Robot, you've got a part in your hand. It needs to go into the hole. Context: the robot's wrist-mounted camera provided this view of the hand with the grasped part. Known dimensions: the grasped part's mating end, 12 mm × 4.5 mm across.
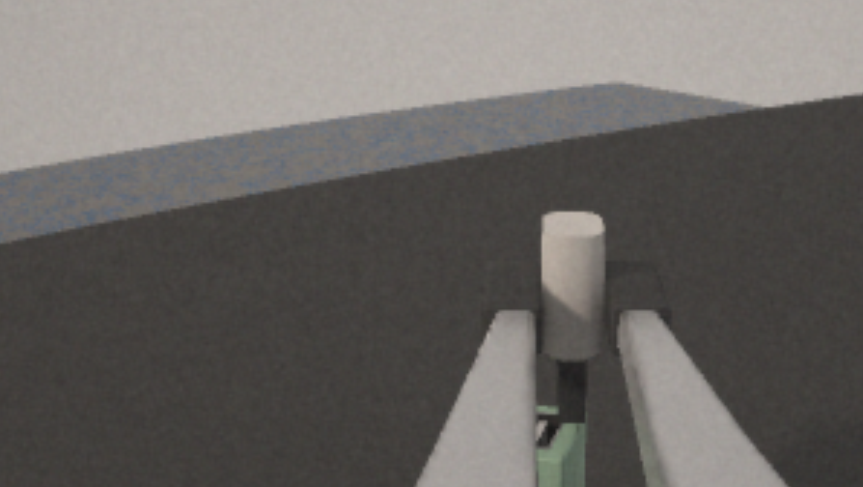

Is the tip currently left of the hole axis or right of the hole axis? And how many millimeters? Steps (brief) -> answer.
Tip at (570, 408), hole at (542, 430)
Gap along the axis ≈ 2.1 mm
Pushed straight in, it lands at (569, 419)
Its miss has a component of 27.6 px right
Scale that way ≈ 5.92 px/mm
Offset = 27.6 / 5.92 = 4.7 mm
Answer: right, 4.7 mm
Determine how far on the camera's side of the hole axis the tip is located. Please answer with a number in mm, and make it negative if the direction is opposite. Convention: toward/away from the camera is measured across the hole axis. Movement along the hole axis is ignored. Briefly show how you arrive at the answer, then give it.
Tip at (570, 408), hole at (542, 430)
Gap along the axis ≈ 2.1 mm
Pushed straight in, it lands at (569, 419)
Its miss has a component of 11.4 px farther from the camera
Scale that way ≈ 2.68 px/mm
Offset = 11.4 / 2.68 = 4.3 mm
Answer: -4.3
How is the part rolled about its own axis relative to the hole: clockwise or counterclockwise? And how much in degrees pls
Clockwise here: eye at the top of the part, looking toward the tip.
counterclockwise, 15°
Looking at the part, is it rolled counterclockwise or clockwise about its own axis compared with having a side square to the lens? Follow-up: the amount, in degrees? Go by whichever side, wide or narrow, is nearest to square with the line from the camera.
counterclockwise, 3°
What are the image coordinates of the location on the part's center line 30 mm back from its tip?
(572, 239)
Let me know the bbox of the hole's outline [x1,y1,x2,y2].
[518, 412, 564, 449]
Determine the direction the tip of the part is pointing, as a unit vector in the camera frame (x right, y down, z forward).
[0.00, 0.95, 0.30]
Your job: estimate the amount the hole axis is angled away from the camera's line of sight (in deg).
63°
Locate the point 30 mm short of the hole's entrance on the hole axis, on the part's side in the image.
(543, 259)
